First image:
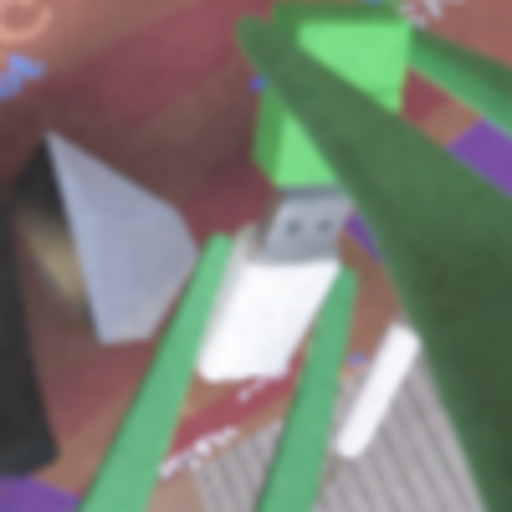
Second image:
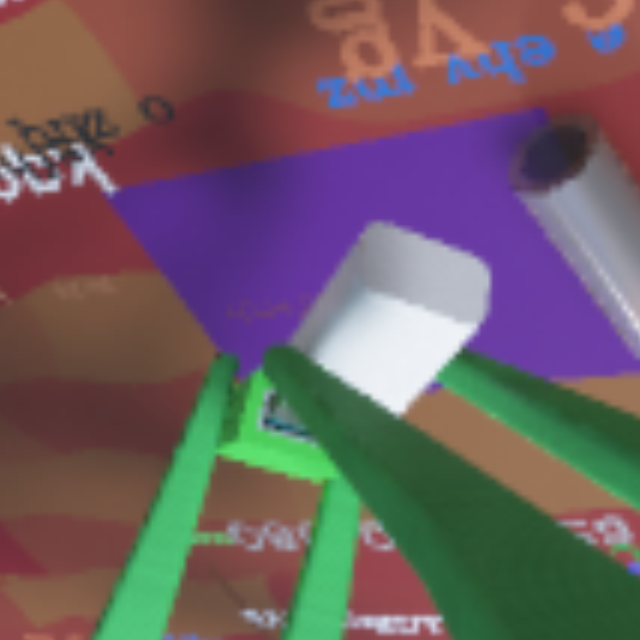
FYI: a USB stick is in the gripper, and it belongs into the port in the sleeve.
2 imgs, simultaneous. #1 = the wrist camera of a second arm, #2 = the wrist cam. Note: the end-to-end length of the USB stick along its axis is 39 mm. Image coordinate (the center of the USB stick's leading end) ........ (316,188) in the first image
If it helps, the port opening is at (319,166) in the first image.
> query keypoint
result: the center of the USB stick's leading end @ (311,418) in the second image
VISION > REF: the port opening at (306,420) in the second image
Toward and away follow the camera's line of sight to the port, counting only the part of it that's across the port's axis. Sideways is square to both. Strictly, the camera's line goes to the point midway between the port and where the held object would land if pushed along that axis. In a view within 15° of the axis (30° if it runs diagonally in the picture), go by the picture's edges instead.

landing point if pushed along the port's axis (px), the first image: (320,166)
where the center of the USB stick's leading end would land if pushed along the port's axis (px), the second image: (306,420)
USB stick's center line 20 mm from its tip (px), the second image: (365,351)

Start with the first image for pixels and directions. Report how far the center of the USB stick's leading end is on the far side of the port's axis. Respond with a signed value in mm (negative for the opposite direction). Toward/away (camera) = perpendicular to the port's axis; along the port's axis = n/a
0.0

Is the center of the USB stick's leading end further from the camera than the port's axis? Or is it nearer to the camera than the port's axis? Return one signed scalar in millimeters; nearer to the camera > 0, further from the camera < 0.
0.0
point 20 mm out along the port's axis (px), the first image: (298,286)

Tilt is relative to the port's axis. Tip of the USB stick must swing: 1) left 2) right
1

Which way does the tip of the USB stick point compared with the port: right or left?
Right
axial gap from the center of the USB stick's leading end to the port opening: 3.5 mm

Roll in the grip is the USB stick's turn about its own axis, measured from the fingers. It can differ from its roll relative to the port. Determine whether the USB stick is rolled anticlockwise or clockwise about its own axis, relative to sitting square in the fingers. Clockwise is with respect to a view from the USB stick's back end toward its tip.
clockwise
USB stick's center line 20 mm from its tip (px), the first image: (274,278)

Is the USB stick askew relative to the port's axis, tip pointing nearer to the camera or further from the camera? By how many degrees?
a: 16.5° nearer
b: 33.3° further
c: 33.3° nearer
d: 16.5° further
a

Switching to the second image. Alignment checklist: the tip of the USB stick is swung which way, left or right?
left

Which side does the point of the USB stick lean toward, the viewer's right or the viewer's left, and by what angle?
The viewer's left, 8.9°
